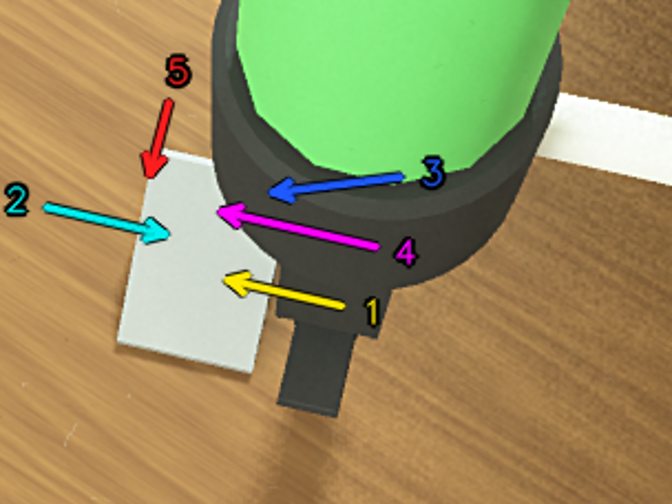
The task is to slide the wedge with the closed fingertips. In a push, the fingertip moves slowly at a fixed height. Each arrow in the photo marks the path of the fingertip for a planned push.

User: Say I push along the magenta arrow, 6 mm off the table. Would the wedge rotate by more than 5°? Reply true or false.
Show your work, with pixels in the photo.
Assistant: The push goes from (375, 246) to (222, 211).
In the photo, it goes mostly left.
The center of mass is at (209, 246). Projected to the push's height, it's at (209, 252).
The push's line passes above the center of mass.
Pushing left, above the center of mass, turns it counterclockwise.
Answer: true
